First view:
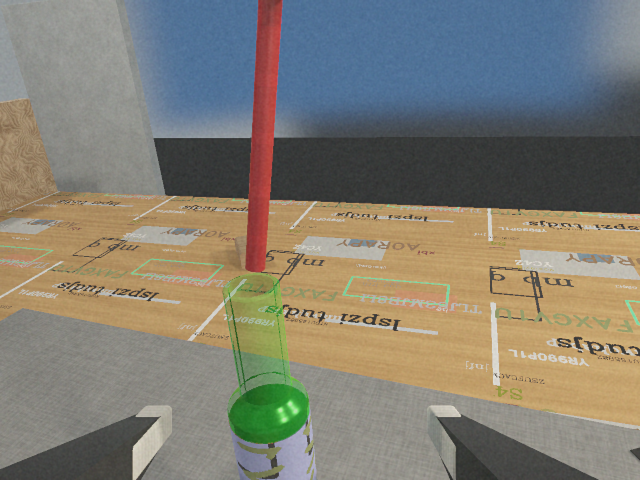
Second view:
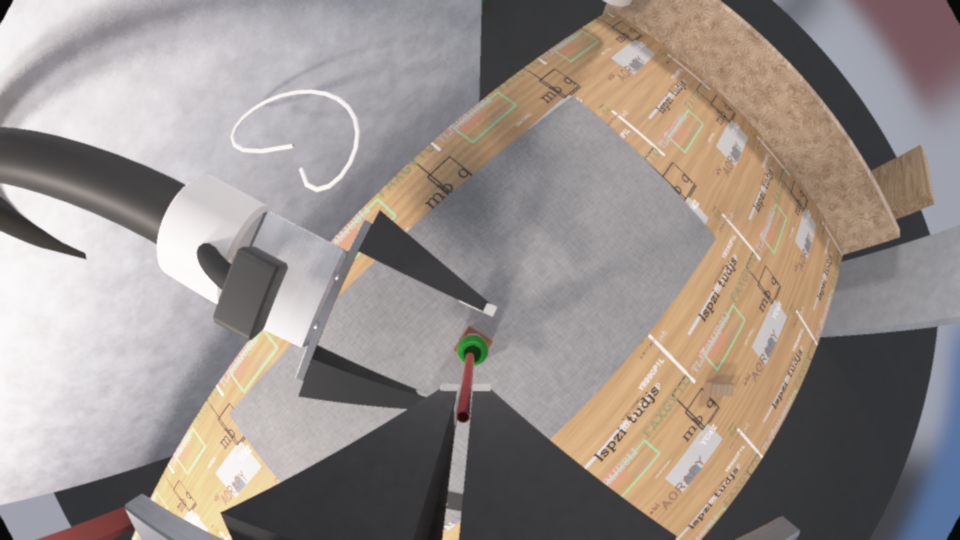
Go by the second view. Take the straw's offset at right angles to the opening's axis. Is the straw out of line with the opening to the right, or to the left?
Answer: left
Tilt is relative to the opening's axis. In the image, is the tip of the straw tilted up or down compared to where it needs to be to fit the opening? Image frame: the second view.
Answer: up
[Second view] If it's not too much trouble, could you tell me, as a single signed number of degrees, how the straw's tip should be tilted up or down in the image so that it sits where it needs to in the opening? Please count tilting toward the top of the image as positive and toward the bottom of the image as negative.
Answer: -10°
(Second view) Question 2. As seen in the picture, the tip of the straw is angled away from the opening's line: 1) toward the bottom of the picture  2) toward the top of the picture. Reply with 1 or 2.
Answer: 2
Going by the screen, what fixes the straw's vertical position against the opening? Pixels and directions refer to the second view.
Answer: Bring it higher
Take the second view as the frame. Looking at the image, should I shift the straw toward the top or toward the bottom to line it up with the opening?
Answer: Shift it toward the top of the image.
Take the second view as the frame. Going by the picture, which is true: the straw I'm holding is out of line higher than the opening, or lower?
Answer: lower
